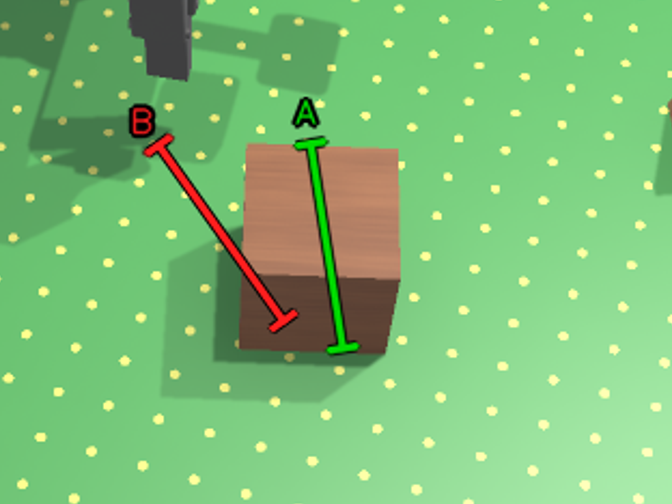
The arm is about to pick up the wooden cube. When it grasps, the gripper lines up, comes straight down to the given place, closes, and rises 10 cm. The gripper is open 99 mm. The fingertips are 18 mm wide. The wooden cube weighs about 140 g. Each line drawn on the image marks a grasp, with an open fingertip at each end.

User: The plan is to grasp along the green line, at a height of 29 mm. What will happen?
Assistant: It's held firmly, and lifts cleanly.
